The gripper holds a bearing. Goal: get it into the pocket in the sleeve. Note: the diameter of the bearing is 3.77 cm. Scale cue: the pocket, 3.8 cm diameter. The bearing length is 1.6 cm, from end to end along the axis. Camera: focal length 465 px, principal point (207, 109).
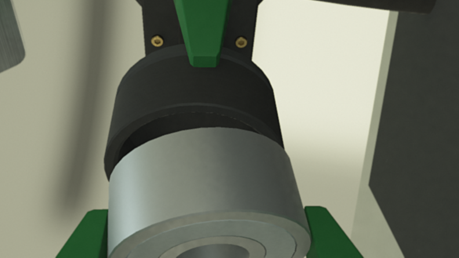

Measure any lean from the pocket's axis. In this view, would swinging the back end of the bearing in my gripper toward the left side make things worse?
No

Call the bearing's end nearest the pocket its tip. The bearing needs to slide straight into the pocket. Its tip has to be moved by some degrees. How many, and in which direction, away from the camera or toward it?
7 degrees, away from the camera.

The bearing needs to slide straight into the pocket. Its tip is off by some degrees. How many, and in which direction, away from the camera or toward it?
7 degrees, toward the camera.

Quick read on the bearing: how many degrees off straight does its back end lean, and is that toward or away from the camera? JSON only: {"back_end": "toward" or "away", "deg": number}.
{"back_end": "away", "deg": 7}

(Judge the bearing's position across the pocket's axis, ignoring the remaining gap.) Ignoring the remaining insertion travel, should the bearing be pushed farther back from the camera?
Yes.

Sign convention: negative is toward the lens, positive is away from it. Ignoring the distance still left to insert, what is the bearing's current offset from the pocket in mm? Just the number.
-11

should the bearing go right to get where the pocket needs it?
no
